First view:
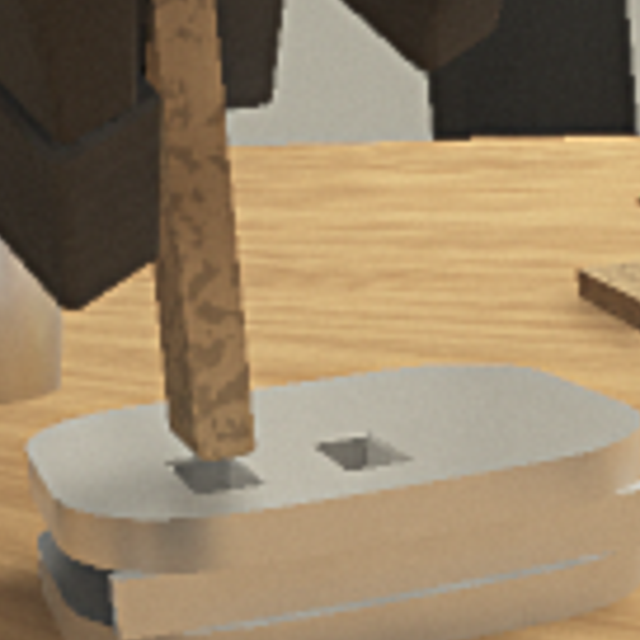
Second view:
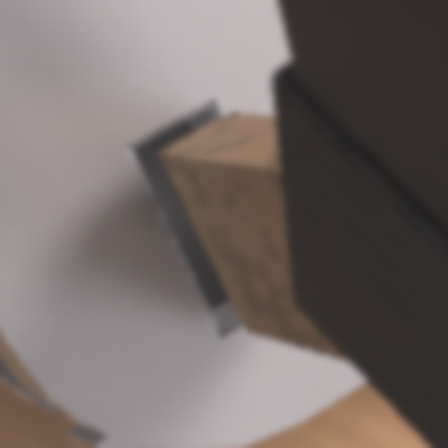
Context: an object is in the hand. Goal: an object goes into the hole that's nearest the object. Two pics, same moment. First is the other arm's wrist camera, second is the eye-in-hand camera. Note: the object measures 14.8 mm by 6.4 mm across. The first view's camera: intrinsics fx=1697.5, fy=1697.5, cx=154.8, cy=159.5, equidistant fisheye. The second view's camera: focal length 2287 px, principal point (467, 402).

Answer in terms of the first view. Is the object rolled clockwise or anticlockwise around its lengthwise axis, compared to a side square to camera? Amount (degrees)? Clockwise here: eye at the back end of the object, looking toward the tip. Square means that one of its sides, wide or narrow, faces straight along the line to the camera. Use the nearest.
12.2 degrees anticlockwise
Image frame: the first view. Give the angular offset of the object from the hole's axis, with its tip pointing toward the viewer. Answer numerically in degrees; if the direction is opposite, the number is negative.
0.0
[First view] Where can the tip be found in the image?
(211, 445)
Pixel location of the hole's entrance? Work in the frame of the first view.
(213, 472)
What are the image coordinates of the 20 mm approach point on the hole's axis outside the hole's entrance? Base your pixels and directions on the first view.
(196, 296)
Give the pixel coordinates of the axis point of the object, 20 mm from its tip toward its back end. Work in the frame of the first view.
(194, 268)
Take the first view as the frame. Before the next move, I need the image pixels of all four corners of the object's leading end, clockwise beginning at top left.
(178, 436), (218, 430), (247, 455), (204, 462)
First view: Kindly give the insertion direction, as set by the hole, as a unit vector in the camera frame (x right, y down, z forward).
[0.10, 0.99, 0.07]
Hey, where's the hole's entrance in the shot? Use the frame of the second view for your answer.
(217, 219)
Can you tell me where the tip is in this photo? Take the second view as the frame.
(235, 222)
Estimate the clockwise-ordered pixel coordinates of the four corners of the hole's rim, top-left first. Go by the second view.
(133, 149), (211, 106), (297, 286), (223, 330)
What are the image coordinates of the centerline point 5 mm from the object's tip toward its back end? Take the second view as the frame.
(263, 227)
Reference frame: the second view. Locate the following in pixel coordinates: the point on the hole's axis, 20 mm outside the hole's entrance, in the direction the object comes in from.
(336, 242)
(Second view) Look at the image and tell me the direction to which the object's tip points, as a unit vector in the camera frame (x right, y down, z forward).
[-0.48, -0.15, 0.86]
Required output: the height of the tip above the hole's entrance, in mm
3
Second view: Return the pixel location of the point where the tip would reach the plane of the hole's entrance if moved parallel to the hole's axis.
(218, 219)
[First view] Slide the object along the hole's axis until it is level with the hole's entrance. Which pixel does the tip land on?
(214, 472)
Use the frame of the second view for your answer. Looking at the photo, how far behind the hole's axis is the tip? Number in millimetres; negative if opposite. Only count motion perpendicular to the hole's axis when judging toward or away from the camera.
0
